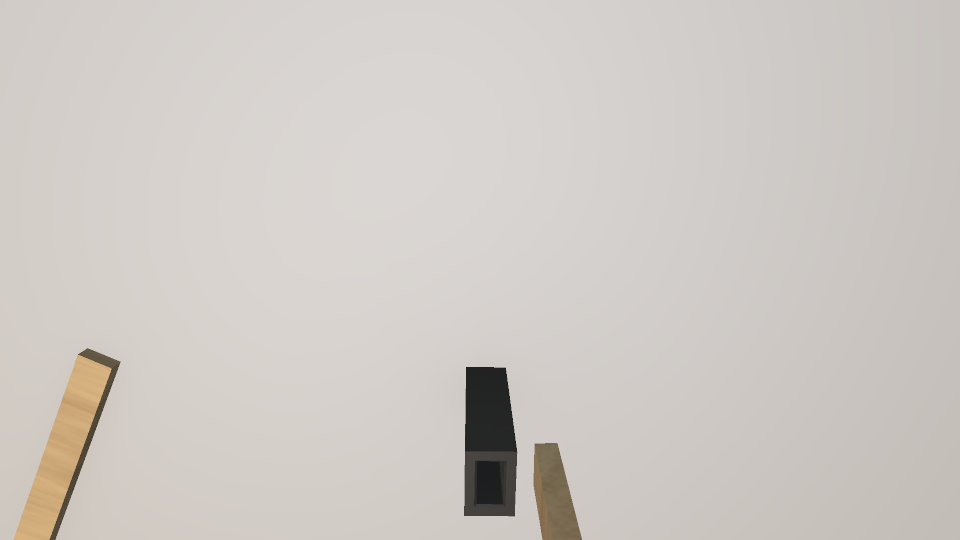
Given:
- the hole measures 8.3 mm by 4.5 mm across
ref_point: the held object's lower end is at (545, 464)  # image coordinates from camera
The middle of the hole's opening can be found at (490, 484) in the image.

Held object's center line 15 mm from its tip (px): (558, 528)
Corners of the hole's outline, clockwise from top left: (477, 462), (504, 462), (503, 505), (476, 505)
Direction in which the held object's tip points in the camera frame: [-0.02, -0.26, 0.96]
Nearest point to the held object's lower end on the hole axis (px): (491, 510)
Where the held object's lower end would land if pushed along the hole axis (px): (540, 440)
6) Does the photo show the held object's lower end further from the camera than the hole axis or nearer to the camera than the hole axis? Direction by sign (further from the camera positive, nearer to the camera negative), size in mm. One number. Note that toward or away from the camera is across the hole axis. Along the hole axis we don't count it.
-7
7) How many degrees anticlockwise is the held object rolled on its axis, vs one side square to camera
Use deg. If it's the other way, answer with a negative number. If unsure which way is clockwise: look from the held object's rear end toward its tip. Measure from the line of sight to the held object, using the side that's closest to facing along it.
-12
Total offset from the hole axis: 12 mm
